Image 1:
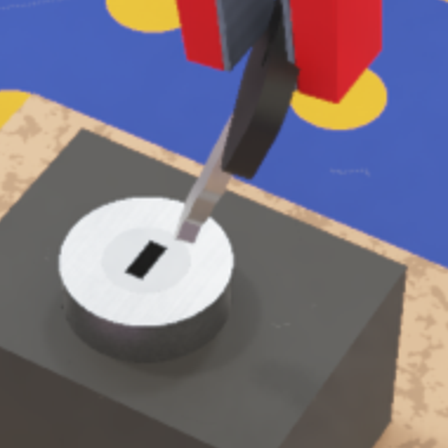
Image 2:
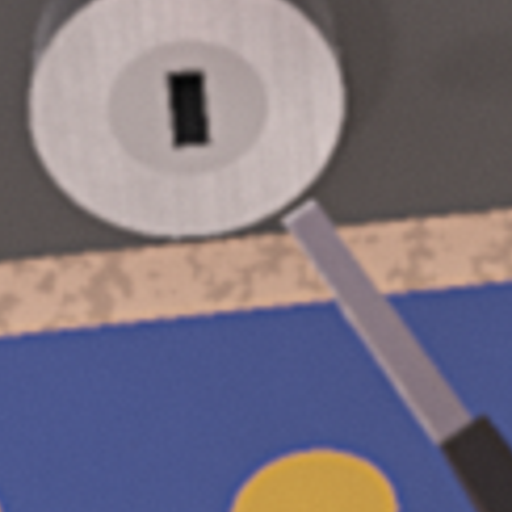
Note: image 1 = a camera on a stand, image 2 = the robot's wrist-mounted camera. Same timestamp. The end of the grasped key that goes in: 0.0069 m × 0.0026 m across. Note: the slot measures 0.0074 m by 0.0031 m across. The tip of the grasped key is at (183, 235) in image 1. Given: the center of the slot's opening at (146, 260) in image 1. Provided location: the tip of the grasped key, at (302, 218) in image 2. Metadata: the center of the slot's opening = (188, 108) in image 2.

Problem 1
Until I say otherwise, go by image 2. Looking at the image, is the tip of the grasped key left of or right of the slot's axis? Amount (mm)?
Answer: right, 8 mm

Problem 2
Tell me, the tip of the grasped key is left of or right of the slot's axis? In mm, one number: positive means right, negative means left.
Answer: 8
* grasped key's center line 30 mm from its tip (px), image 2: (475, 463)
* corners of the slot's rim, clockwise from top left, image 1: (150, 239), (168, 247), (142, 280), (123, 272)

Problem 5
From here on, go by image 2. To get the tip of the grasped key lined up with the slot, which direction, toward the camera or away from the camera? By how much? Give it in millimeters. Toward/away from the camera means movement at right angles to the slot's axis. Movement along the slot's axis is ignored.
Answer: toward, 3 mm

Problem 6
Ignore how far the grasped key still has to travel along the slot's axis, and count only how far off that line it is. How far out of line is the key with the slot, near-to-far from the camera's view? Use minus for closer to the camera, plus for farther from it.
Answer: +3 mm

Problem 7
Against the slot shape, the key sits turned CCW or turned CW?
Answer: CCW
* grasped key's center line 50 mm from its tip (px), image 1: (285, 49)
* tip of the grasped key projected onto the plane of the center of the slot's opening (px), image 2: (294, 131)
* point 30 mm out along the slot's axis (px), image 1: (141, 109)
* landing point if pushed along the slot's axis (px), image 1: (184, 296)
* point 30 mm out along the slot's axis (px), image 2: (192, 328)

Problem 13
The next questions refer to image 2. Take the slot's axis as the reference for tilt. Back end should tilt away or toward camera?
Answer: toward

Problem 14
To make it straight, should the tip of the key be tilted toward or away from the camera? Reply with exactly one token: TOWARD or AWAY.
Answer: AWAY
